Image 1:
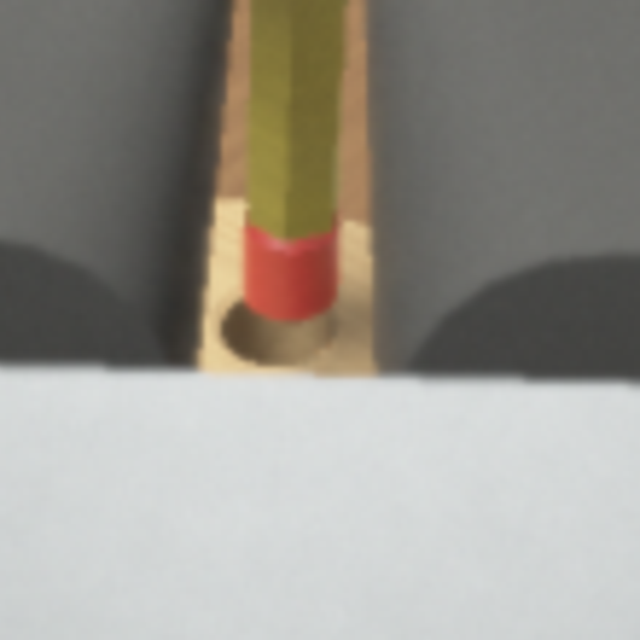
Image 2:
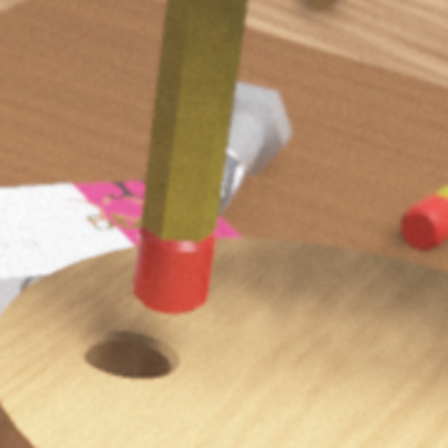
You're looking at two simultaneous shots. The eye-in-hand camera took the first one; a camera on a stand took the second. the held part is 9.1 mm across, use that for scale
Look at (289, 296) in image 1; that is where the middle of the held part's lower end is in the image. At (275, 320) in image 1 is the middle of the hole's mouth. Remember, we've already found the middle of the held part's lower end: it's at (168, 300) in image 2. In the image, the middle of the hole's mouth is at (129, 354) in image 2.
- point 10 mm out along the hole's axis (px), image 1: (278, 239)
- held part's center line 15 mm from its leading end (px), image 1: (294, 163)
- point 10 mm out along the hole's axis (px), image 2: (140, 280)
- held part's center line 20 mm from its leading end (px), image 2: (188, 145)
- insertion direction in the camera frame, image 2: [-0.14, 0.83, 0.53]
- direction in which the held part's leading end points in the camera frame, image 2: [-0.10, 0.83, 0.55]
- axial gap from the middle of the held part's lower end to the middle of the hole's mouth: 6.8 mm
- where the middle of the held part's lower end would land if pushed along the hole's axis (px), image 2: (160, 350)
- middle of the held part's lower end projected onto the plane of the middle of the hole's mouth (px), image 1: (287, 352)
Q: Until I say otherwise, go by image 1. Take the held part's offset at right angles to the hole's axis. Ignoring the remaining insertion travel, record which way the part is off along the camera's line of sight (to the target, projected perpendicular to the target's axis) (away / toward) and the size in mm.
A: Toward, 4.2 mm
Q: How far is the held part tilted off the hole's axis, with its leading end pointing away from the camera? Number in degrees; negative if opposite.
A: -2.1
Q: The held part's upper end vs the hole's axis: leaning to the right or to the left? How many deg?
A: 0.4° left
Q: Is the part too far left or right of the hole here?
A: right
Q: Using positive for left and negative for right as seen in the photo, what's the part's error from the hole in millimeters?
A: -1.3 mm
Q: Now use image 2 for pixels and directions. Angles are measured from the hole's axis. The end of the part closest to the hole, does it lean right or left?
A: It leans right.
